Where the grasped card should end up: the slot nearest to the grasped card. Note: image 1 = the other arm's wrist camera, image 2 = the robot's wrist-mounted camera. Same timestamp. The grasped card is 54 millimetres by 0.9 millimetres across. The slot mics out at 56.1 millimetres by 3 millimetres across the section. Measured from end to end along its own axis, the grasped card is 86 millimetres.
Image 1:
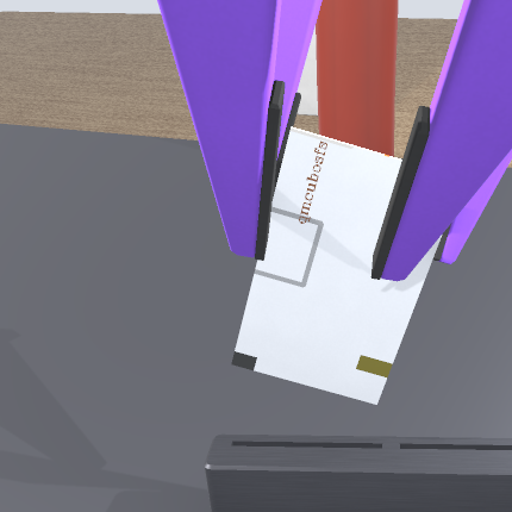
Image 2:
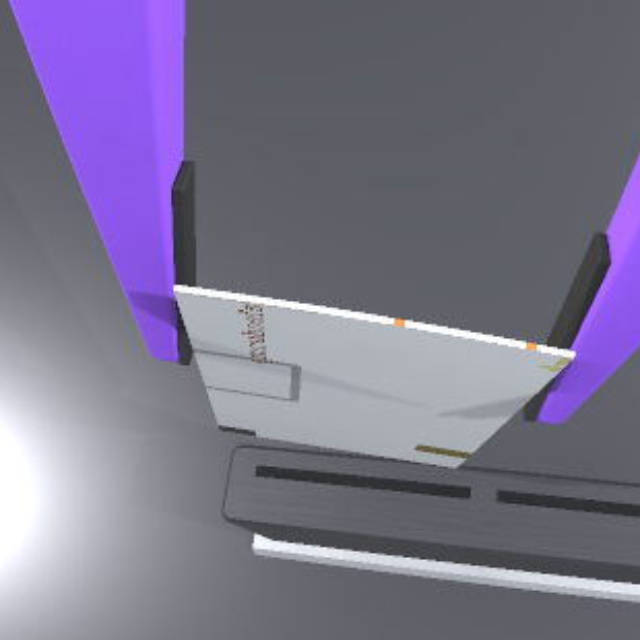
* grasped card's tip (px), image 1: (304, 384)
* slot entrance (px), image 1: (306, 444)
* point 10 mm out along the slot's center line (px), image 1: (304, 422)
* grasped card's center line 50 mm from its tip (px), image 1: (344, 259)
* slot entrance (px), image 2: (359, 481)
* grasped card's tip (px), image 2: (338, 447)
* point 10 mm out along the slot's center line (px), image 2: (350, 473)
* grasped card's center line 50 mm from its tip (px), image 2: (355, 389)
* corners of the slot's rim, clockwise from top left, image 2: (256, 465), (471, 487), (470, 499), (254, 476)
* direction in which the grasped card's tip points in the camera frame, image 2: [-0.07, 0.15, 0.99]
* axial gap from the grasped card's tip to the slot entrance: 24.4 mm
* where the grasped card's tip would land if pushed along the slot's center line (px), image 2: (363, 470)
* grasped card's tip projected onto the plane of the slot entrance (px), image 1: (308, 439)

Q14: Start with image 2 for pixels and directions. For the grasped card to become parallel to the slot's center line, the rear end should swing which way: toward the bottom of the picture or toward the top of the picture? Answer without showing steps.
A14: up

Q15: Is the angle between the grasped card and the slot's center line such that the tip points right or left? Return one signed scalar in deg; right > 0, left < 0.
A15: -18

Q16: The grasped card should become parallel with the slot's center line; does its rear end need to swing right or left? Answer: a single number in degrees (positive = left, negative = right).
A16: 18

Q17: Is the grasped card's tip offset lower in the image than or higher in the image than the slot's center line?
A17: higher

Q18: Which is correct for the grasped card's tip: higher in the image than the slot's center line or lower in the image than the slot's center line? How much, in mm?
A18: higher, 2.9 mm

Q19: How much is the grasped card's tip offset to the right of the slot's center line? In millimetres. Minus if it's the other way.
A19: 0.8

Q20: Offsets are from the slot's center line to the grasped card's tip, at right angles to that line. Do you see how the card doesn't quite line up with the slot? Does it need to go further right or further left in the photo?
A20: It needs to go further left.

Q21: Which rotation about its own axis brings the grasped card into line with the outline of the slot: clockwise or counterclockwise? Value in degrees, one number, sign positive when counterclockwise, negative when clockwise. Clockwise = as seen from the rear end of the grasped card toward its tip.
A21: 0
